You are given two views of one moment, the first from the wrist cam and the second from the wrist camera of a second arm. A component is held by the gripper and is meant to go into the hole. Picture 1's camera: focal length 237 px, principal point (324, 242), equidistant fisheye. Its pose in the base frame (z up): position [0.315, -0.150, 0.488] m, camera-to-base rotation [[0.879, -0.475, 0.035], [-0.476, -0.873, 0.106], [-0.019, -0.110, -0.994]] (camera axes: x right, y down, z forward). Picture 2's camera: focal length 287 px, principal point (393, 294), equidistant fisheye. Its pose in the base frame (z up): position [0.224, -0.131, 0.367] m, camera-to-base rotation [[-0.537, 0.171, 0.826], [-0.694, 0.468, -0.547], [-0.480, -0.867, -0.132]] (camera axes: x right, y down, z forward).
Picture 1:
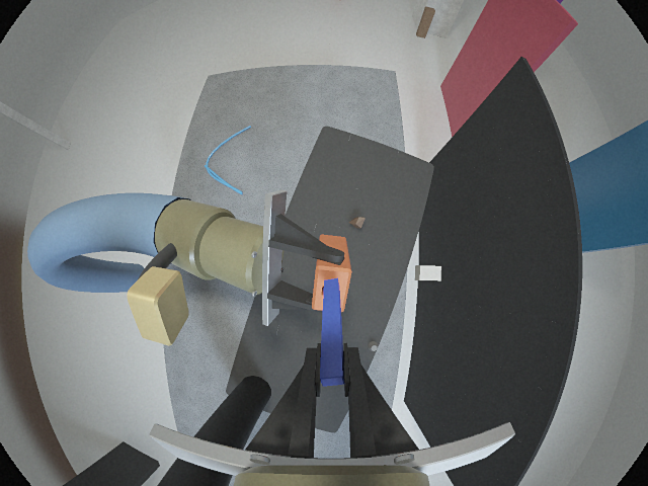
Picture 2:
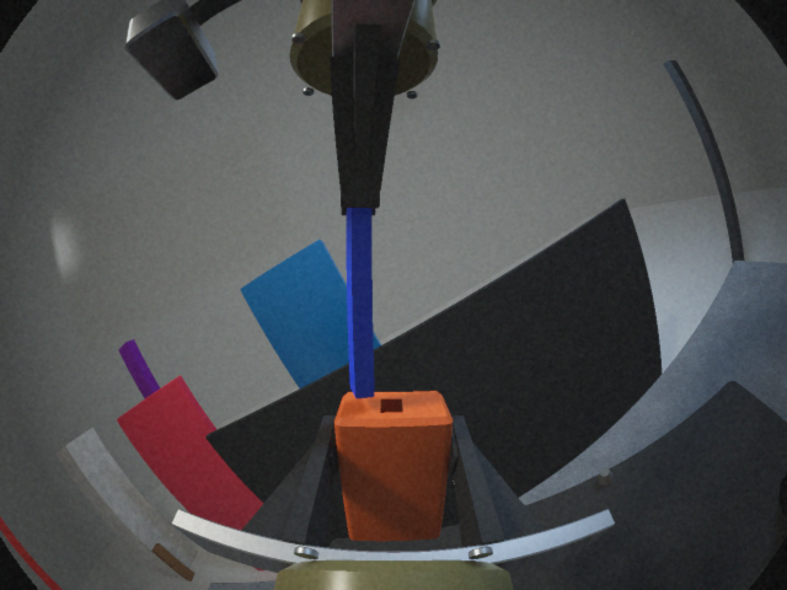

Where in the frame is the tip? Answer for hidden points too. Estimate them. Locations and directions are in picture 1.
(331, 282)
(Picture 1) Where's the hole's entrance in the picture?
(329, 291)
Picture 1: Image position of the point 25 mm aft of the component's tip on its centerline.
(332, 305)
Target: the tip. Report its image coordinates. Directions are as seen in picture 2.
(362, 393)
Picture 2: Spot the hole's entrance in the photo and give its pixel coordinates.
(391, 405)
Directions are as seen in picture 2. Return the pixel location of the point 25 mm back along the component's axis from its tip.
(359, 321)
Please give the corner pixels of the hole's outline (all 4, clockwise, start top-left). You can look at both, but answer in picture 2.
(380, 399), (401, 398), (403, 412), (380, 412)
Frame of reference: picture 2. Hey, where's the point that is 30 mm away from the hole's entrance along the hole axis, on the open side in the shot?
(390, 320)
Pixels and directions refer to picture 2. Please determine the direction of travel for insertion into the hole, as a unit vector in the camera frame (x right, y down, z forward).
[0.01, 1.00, 0.08]
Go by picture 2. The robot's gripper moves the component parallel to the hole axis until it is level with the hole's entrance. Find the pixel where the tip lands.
(362, 404)
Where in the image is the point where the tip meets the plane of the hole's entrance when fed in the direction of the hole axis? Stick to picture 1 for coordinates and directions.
(331, 279)
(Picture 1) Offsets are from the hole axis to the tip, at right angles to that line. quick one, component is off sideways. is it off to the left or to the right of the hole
to the right
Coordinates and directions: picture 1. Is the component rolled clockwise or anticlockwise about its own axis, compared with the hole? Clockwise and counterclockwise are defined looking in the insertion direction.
anticlockwise
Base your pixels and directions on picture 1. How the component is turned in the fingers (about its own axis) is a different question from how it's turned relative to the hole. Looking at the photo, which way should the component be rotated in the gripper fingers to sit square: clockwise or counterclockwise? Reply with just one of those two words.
clockwise
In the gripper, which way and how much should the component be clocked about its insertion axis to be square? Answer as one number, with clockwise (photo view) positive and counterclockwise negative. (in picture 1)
9.9°
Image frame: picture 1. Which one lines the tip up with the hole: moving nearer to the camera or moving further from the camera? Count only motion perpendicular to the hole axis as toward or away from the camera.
further
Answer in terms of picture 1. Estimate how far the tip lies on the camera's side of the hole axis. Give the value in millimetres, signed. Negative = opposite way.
10
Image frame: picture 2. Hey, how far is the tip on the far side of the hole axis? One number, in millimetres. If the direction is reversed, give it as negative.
1
